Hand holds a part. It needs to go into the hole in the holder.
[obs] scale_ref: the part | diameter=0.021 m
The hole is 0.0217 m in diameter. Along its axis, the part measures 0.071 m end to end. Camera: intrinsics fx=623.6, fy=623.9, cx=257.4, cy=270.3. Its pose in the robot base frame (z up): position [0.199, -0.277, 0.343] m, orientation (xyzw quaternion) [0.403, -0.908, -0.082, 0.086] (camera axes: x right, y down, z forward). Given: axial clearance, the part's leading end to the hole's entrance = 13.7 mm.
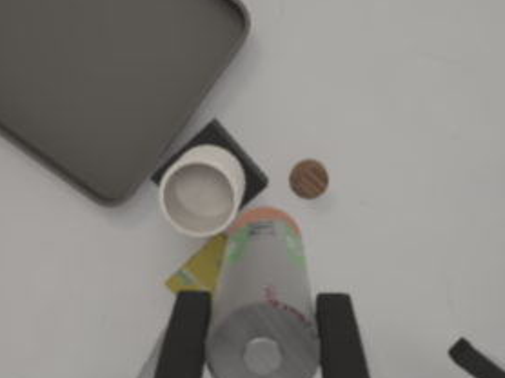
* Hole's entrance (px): [198, 198]
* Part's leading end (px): [264, 242]
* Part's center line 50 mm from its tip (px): [263, 310]
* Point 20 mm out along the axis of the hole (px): [188, 215]
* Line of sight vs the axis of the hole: 15 degrees
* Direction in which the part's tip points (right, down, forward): [0.02, -0.33, 0.94]
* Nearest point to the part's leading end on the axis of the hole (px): [192, 209]
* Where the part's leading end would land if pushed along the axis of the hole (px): [266, 228]
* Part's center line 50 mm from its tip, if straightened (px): [256, 312]
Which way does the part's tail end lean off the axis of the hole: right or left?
Right
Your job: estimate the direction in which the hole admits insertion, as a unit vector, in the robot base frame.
[0.00, -0.18, -0.98]
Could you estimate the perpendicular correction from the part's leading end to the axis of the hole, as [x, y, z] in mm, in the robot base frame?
[20.5, 9.1, -1.7]
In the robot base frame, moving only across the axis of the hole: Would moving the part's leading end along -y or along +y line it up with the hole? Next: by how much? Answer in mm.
+y, 9.1 mm
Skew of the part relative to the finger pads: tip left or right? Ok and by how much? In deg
0 degrees
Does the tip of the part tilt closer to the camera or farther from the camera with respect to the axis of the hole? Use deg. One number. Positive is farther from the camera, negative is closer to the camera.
+1
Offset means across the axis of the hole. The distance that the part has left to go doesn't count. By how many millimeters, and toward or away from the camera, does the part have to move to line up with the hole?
2.1 mm toward the camera.
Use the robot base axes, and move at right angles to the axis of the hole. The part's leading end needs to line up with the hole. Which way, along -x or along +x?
+x
